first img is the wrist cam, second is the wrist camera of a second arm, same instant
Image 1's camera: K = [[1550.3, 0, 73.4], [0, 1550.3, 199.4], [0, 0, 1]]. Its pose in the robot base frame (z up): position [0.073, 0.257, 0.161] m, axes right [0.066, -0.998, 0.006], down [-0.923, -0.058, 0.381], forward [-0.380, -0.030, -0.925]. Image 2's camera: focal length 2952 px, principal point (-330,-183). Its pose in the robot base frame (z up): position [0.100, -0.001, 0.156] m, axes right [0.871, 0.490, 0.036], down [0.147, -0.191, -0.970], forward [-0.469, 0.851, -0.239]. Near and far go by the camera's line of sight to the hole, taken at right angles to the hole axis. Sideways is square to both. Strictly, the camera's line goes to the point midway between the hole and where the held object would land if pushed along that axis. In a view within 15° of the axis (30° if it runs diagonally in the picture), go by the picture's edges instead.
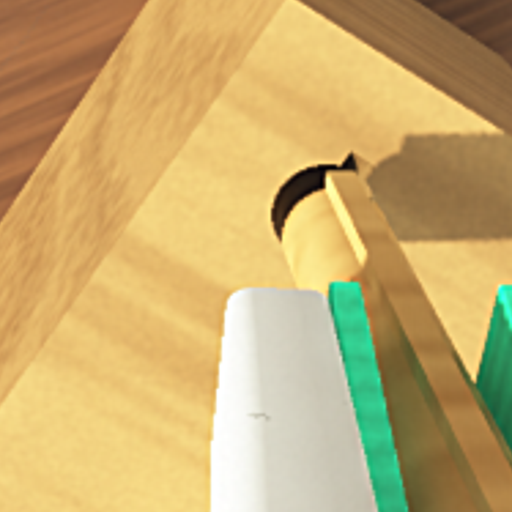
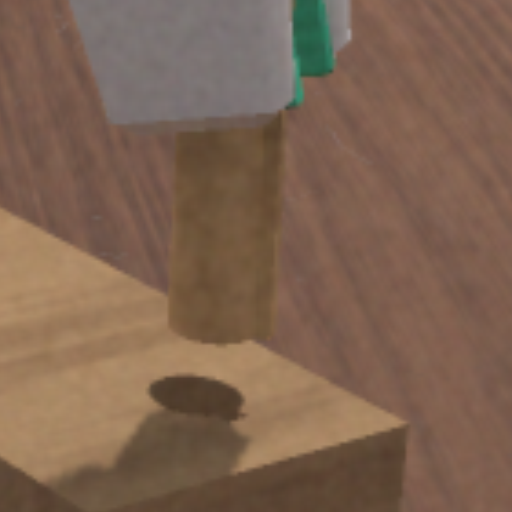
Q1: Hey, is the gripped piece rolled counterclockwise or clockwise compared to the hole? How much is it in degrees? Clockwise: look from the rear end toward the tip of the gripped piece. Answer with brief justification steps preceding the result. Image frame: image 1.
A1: Across its tip, its midline runs from (282,235) to (385,235)
Matched to the hole, that would run from (292,210) to (375,259)
So it's rolled about 31° counterclockwise
So: Counterclockwise, 31°
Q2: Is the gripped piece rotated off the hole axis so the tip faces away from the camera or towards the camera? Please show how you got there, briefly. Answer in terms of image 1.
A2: Tip at (334,235)
30 mm back along its center line: (433,454)
If it were straight, that would be at (417,442)
The difference has a component of 16.7 px away from the camera
At about 14.63 px/mm, that's 16.7 / 14.63 = 1.1 mm
Its rear end leans asin(1.1 / 30) = 2° that way, so its tip points towards the camera
So: Towards
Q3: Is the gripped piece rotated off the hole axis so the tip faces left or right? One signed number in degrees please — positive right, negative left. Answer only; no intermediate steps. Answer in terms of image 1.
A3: -1
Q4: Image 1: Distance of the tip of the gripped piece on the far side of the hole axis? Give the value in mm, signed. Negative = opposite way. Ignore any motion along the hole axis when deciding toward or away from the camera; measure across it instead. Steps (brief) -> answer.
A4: Image 1: tip at (334,235), hole at (323,212)
Image 2: tip at (213,325), hole at (196,395)
Let g be the gap along the axis, d the offset away from image 1's camera, and s the offset to the right in image 1
s ≈ 0.2 mm
In image 1 it looks 1.9 mm out along the axis: 0.42 g + 0.91 d = 1.9
In image 2 it looks 6.2 mm out along the axis: 0.91 g - 0.07 d - 0.4 s = 6.2
Solving: g = 6.8 mm, d = -1.1 mm
So: -1.1
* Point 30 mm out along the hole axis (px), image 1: (397,399)
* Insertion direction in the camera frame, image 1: [-0.01, -0.38, 0.92]
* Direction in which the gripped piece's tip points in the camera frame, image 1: [-0.04, -0.40, 0.91]
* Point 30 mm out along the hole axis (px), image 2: (223,72)
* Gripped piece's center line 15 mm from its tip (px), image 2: (221,164)
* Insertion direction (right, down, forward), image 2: [-0.04, 0.97, 0.24]
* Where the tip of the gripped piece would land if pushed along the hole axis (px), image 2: (207,396)
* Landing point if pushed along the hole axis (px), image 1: (320,201)
